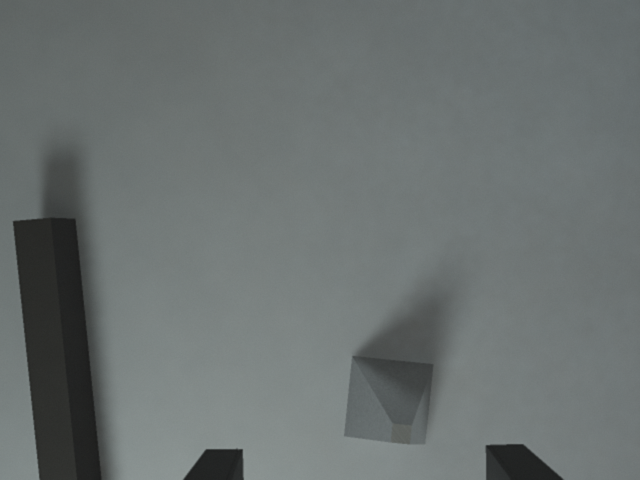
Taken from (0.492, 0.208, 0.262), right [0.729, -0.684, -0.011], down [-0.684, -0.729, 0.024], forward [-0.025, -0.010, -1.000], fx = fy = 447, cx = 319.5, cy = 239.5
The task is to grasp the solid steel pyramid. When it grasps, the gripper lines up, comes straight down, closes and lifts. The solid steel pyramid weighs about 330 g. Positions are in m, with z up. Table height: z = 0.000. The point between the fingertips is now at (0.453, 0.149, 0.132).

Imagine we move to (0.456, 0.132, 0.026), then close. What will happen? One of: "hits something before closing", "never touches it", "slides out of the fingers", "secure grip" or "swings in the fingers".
never touches it

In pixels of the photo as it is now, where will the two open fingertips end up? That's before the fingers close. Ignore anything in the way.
(305, 381) and (438, 378)

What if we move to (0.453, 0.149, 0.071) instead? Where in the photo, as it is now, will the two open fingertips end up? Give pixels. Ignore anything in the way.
(269, 391) and (433, 388)
